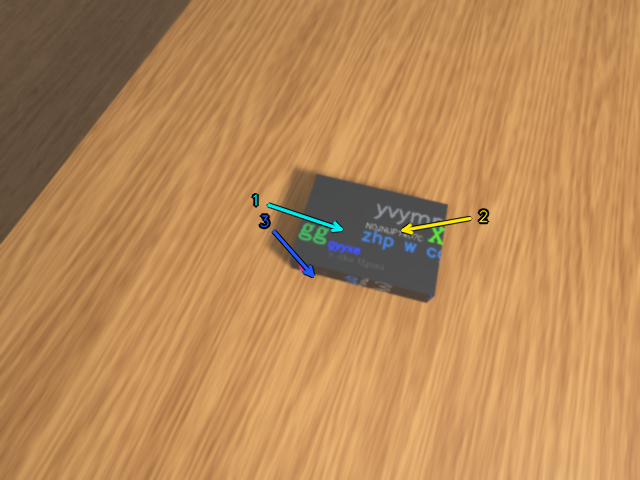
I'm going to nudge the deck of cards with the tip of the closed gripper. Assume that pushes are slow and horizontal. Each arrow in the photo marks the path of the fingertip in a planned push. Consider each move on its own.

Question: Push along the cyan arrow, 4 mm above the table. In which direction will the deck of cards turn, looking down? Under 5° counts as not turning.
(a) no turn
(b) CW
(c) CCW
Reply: a

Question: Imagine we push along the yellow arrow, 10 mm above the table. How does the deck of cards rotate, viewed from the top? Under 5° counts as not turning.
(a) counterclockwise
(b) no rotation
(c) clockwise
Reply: b
